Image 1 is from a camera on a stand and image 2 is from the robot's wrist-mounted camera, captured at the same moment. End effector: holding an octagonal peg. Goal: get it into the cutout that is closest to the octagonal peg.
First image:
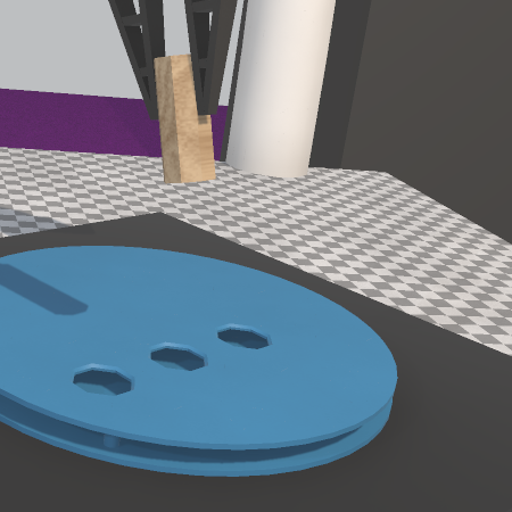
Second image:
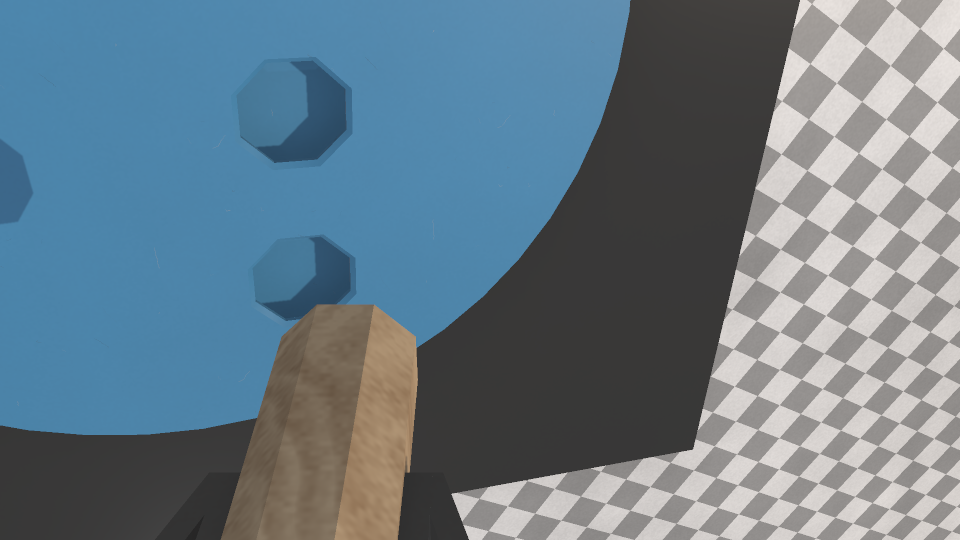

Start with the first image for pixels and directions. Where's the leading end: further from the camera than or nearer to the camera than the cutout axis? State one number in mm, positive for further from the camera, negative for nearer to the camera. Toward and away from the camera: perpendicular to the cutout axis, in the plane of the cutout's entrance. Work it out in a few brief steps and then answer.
The first image: leading end at x=189, y=180, cutout at x=177, y=356
The second image: leading end at x=350, y=358, cutout at x=293, y=115
Let g be the gap along the axis, d the offset away from the first image's camera, and s the offset to the right in the first image
s ≈ -4.6 mm
In the first image it looks 58.1 mm out along the axis: 0.91 g + 0.42 d = 58.1
In the second image it looks 31.0 mm out along the axis: 0.4 g - 0.81 d - 0.42 s = 31.0
Solving: g = 65.5 mm, d = -3.5 mm
Answer: -3.5
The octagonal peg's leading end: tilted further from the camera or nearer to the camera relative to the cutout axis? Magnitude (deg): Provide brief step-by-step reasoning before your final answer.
If it were straight, the octagonal peg would be seen about 76° from end-on
It's seen about 87° from end-on
Its tail end leans 87 - 76 = 11° further from the camera, so its leading end points nearer to the camera
Answer: Nearer, 11°
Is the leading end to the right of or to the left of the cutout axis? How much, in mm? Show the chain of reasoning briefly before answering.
Leading end at x=189, y=180, cutout at x=177, y=356
Gap along the axis ≈ 65.5 mm
Pushed straight in, it lands at x=164, y=358
Its miss has a component of 13.1 px to the left
Scale that way ≈ 2.82 px/mm
Offset = 13.1 / 2.82 = 4.6 mm
Answer: Left, 4.6 mm
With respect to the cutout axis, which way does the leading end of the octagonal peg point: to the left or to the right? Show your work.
Leading end at x=189, y=180
30 mm back along its center line: x=182, y=91
If it were straight, that would be at x=202, y=93
The difference has a component of 20.2 px to the left
At about 3.03 px/mm, that's 20.2 / 3.03 = 6.7 mm
Its tail end leans asin(6.7 / 30) = 13° that way, so its leading end points to the right
Answer: Right
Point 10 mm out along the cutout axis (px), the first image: x=181, y=330
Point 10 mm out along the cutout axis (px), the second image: x=300, y=137
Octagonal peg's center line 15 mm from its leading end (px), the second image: x=335, y=440
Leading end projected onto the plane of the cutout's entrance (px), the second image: x=288, y=144
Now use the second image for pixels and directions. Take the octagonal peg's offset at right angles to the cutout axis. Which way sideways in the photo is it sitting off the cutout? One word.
left
